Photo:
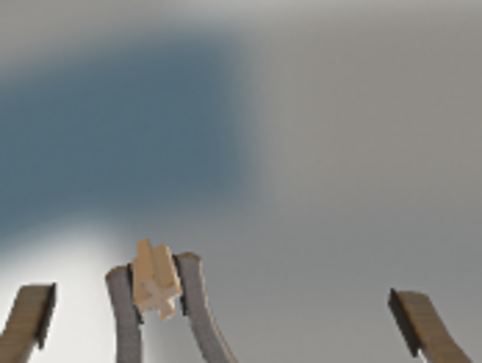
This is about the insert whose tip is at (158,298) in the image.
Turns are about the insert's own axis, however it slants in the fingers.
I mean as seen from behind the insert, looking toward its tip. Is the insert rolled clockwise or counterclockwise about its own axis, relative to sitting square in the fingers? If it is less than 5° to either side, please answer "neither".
Clockwise
